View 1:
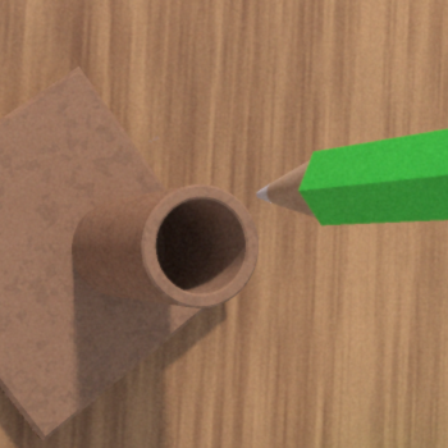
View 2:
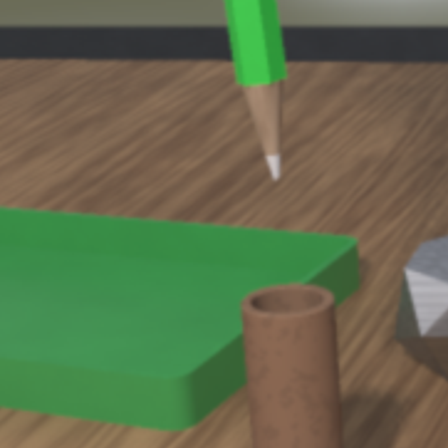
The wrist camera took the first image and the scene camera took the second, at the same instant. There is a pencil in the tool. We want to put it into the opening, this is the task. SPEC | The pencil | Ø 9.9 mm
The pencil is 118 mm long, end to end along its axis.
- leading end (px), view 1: [259, 194]
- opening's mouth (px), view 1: [202, 246]
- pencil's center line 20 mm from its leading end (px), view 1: [337, 186]
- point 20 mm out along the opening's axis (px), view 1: [249, 245]
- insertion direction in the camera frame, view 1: [-0.40, 0.05, 0.91]
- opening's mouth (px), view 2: [287, 299]
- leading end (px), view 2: [276, 178]
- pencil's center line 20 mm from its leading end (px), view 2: [261, 77]
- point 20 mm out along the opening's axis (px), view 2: [280, 206]
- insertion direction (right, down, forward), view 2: [0.07, 0.92, 0.40]
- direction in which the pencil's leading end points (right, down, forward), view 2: [0.14, 0.92, 0.37]
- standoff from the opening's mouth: 27.9 mm
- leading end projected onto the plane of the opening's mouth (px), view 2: [286, 311]
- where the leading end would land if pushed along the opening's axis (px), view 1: [192, 203]

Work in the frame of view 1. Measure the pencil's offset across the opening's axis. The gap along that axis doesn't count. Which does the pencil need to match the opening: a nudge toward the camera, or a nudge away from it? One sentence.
It needs a nudge away from the camera.

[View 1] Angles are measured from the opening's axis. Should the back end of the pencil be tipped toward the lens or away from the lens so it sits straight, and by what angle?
Toward the lens, 4°

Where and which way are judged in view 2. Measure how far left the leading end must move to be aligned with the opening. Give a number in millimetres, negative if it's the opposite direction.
-0.5

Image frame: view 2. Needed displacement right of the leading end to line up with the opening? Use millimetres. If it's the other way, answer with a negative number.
0.5

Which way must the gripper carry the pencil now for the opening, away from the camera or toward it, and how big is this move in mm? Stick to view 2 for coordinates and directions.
Away from the camera, 6.8 mm.

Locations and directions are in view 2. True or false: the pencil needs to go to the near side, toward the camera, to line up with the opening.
False
